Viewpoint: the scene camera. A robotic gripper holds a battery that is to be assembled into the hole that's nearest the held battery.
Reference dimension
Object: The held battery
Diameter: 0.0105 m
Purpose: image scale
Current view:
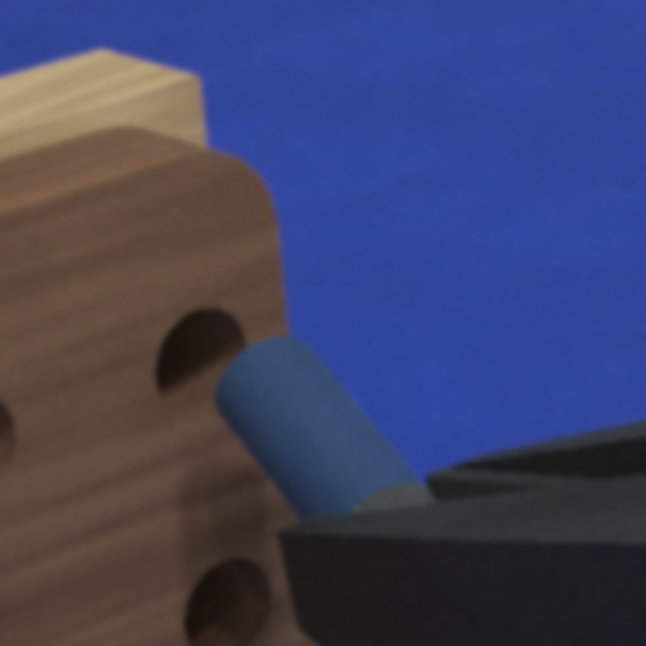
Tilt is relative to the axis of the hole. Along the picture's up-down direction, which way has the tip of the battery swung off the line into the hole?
Upward
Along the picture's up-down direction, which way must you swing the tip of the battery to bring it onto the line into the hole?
Downward
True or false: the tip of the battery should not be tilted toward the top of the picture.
True
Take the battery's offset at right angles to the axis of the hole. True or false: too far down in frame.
False
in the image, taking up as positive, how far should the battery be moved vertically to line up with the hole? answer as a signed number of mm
-1 mm
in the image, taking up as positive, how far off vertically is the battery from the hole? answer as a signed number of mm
+1 mm
